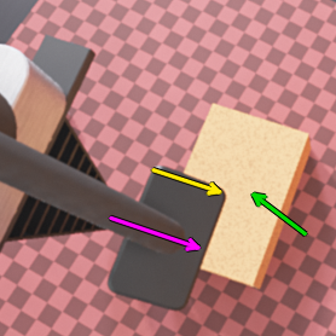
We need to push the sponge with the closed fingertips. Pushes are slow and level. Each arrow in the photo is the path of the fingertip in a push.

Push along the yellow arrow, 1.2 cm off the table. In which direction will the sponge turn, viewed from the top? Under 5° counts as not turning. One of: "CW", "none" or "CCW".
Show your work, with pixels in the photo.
The push goes from [153, 170] to [219, 191].
In the photo, it goes mostly right.
The center of mass is at [236, 196].
The push's line passes through the center of mass.
Pushing right, through the center of mass, slides it with almost no turn.
Answer: none
